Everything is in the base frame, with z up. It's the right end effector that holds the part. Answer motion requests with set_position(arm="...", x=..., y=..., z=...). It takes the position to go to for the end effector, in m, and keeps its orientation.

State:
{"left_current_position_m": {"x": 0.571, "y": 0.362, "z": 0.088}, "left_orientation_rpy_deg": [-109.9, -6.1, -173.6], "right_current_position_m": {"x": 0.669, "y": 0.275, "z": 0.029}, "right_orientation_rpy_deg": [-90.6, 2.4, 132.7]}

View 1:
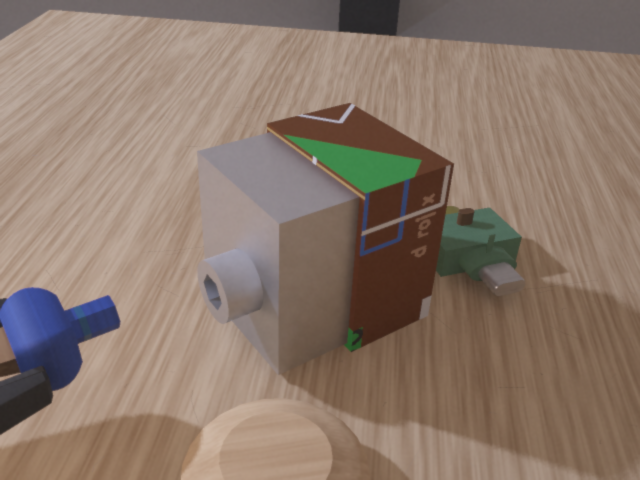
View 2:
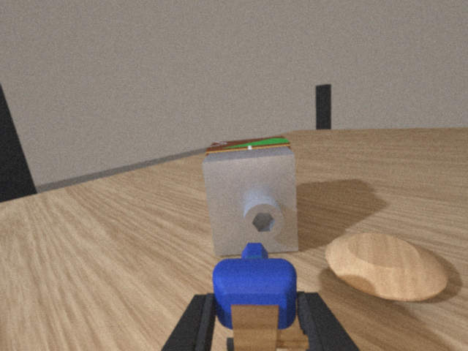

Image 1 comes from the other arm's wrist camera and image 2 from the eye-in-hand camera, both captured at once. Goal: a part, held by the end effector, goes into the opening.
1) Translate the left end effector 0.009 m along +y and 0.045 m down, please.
set_position(arm="left", x=0.571, y=0.371, z=0.043)
